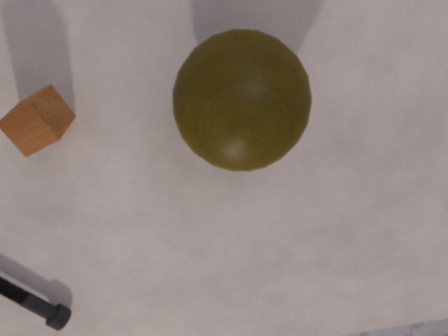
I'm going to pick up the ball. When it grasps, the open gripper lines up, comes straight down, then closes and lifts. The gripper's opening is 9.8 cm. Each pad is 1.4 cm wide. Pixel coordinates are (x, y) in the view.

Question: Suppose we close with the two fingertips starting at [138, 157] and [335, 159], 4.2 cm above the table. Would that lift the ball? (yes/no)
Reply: no
